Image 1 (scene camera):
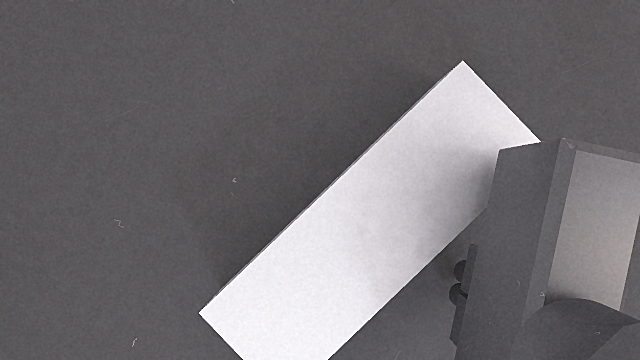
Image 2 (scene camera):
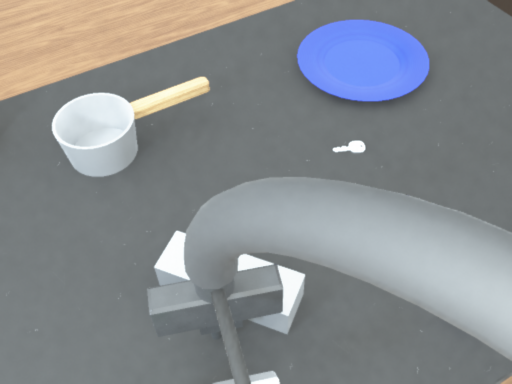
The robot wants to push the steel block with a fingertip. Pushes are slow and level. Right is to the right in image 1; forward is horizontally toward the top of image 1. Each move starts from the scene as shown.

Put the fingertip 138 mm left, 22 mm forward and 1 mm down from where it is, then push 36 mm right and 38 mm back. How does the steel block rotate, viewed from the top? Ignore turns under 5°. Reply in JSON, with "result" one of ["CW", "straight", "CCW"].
{"result": "CCW"}

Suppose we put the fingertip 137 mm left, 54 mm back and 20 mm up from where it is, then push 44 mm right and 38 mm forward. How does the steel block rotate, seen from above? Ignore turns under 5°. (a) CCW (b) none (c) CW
b

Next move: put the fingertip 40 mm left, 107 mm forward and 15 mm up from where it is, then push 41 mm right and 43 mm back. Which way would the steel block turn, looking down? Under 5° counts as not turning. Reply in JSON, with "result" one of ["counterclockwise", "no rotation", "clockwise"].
{"result": "clockwise"}

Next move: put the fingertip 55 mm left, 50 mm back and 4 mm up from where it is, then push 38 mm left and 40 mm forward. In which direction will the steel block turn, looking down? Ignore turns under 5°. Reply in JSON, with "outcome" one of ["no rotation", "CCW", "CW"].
{"outcome": "CW"}

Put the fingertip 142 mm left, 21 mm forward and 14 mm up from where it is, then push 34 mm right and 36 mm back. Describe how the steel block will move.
It slides, and turns counterclockwise by about 15° (seen from above).

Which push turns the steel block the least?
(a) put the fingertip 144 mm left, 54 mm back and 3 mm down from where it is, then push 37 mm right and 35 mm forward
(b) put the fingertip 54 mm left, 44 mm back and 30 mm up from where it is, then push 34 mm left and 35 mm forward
(a)
